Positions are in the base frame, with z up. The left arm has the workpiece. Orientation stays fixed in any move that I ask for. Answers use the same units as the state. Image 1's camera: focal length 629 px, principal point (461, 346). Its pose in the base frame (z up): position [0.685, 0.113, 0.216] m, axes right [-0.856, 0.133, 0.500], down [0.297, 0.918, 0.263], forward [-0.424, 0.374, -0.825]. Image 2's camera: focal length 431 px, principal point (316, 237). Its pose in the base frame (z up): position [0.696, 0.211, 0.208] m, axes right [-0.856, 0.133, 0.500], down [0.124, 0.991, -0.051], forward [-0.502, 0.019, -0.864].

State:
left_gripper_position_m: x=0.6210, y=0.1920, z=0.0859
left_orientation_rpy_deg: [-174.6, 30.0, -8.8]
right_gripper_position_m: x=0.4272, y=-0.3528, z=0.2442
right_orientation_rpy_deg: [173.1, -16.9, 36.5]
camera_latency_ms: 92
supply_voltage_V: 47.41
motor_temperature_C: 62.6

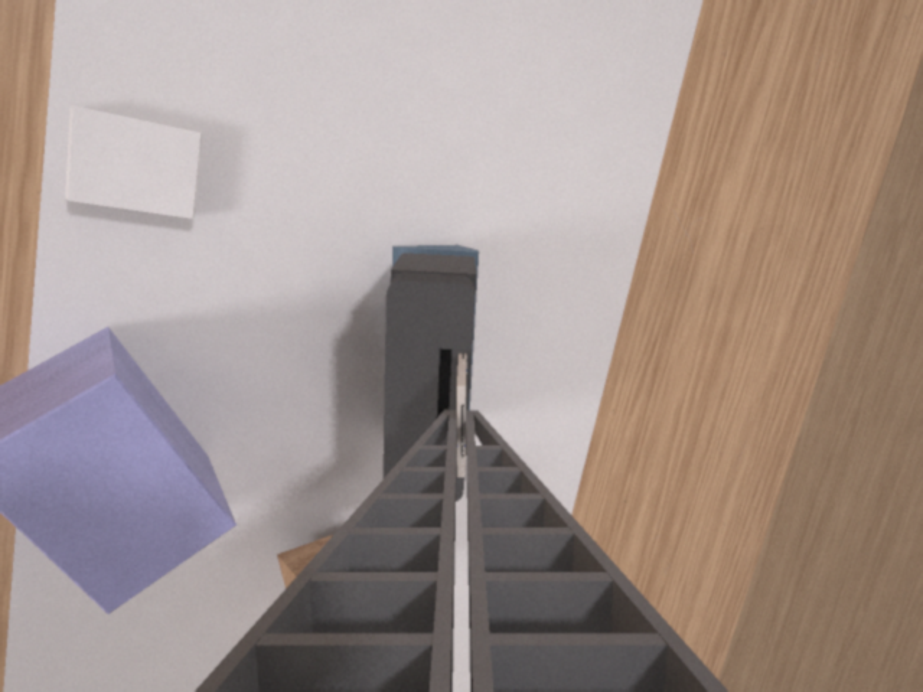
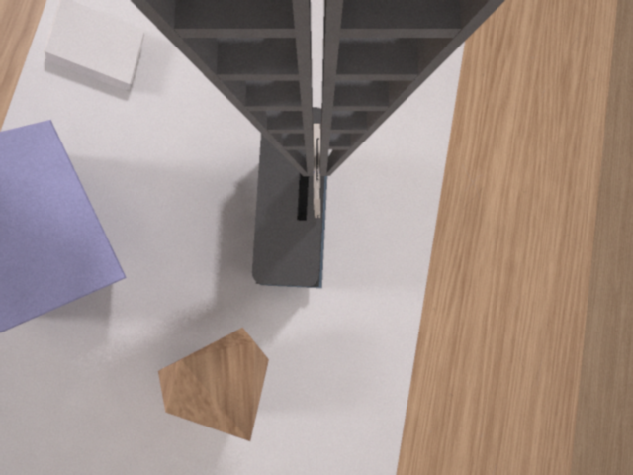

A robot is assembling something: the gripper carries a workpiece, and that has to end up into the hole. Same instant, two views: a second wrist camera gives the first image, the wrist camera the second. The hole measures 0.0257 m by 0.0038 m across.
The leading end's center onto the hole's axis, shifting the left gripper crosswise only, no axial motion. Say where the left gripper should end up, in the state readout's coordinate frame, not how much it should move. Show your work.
Now at x=0.6210, y=0.1920, z=0.0859
Move by x=0.0047, y=-0.0009, z=-0.0028
x: 0.6210 + 0.0047 = 0.6257
y: 0.1920 - 0.0009 = 0.1911
z: 0.0859 - 0.0028 = 0.0831
Answer: x=0.6257, y=0.1911, z=0.0831
